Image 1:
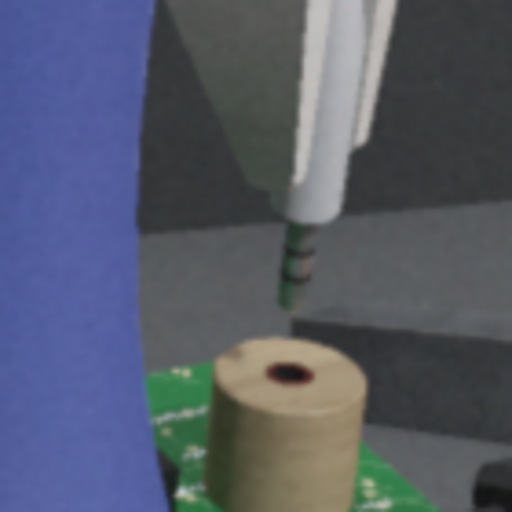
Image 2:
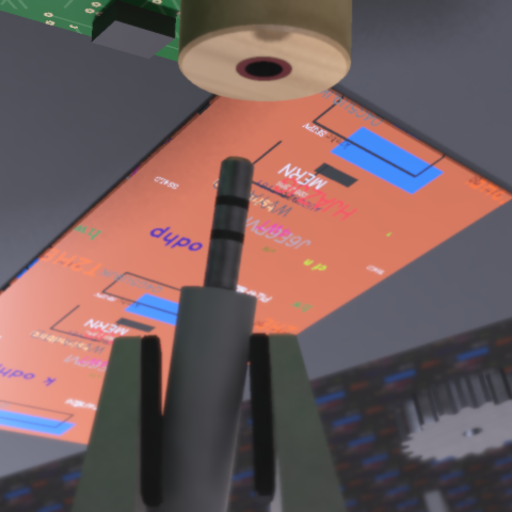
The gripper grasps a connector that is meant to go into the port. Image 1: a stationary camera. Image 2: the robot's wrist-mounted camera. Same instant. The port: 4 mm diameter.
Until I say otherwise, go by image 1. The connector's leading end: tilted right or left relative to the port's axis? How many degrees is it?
2° left
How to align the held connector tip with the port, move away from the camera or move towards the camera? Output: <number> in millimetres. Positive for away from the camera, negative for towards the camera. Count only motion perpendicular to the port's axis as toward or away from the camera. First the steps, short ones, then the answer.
Image 1: leading end at (290, 306), port at (289, 374)
Image 2: leading end at (238, 159), port at (263, 68)
Let g be the gap along the axis, d the offset away from image 1's camera, and s the offset to the right in image 1
s ≈ -0.7 mm
In image 1 it looks 7.6 mm out along the axis: 0.88 g + 0.47 d = 7.6
In image 2 it looks -2.3 mm across the axis (right is positive): 0.93 d + 0.37 s = -2.3
Solving: g = 9.8 mm, d = -2.2 mm
Answer: +2.2
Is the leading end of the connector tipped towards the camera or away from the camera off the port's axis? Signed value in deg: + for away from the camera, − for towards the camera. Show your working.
If it were straight, the connector would be seen about 63° from end-on
It's seen about 56° from end-on
Its tail end leans 63 - 56 = 7° towards the camera, so its leading end points away from the camera
Answer: +7
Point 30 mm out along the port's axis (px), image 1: (315, 138)
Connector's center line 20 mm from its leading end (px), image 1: (311, 158)
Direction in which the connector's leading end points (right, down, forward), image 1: [-0.11, 0.91, 0.39]
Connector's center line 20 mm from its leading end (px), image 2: (210, 350)
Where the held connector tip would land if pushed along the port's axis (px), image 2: (241, 69)
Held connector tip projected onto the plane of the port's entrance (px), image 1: (282, 382)
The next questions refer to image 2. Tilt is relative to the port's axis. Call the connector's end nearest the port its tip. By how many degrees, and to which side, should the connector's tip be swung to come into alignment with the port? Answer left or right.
6 degrees, left
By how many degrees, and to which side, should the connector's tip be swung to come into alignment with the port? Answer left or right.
6 degrees, left
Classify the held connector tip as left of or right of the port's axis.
Left
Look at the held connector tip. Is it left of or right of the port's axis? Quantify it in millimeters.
2.3 mm left
